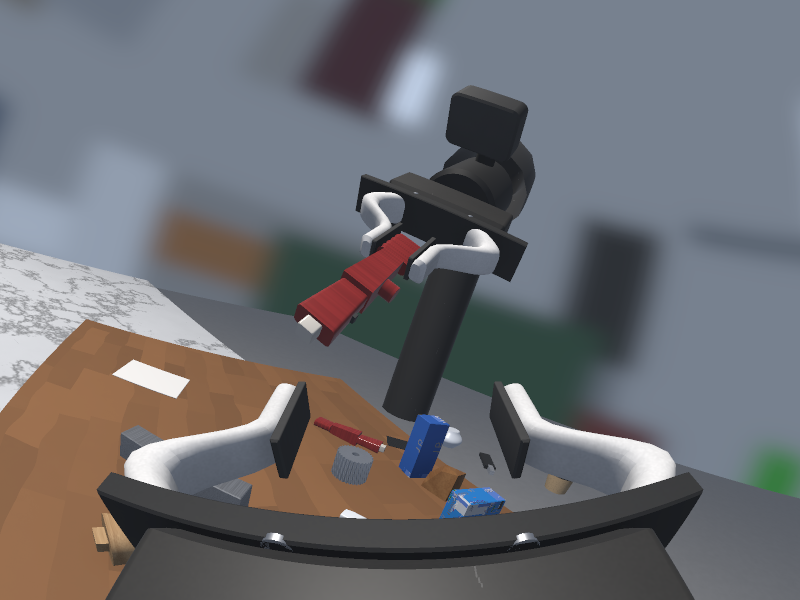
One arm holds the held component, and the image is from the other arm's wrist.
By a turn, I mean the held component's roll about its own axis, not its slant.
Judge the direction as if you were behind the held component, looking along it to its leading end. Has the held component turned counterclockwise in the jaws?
yes
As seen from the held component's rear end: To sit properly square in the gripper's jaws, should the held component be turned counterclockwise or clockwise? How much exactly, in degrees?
13° clockwise
